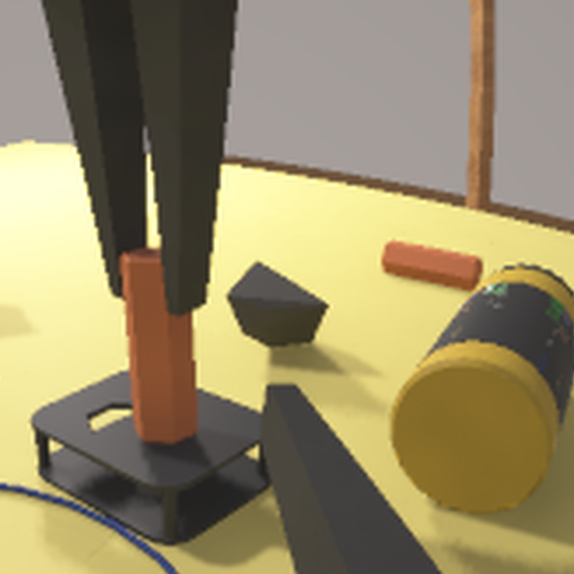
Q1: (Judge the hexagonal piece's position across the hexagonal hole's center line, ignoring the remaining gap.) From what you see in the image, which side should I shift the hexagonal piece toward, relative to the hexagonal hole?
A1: The left

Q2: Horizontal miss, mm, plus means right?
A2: 16 mm

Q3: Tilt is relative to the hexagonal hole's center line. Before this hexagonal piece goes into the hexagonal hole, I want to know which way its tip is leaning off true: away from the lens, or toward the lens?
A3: Toward the lens

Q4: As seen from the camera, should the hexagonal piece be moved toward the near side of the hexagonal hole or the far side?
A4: far

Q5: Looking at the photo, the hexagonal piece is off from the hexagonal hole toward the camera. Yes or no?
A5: Yes

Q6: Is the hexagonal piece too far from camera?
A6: No
